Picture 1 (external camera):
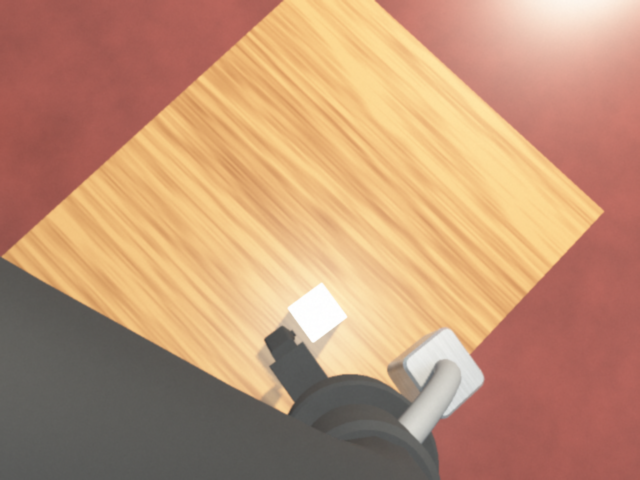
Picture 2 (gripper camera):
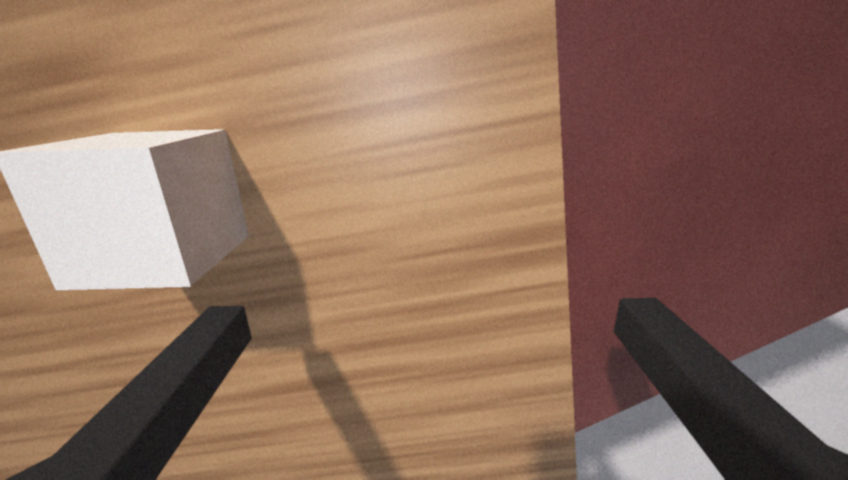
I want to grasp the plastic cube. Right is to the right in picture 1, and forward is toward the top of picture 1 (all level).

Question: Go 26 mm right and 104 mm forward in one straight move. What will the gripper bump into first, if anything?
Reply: The plastic cube
